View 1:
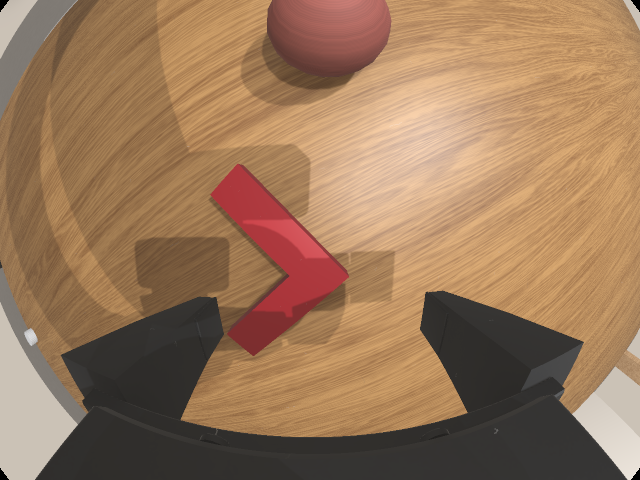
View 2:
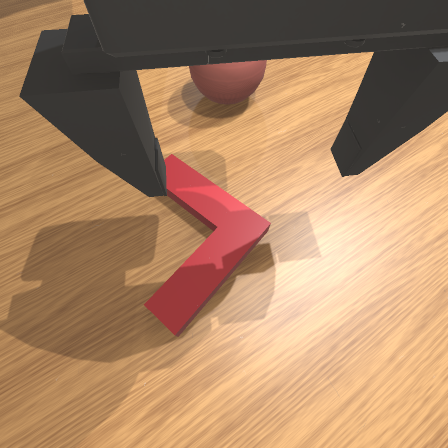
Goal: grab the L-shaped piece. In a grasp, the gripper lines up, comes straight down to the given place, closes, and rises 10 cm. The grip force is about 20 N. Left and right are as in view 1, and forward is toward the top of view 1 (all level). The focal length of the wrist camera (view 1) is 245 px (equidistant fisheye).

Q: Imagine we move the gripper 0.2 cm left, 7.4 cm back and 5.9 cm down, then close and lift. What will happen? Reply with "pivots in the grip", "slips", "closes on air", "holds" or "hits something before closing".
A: closes on air
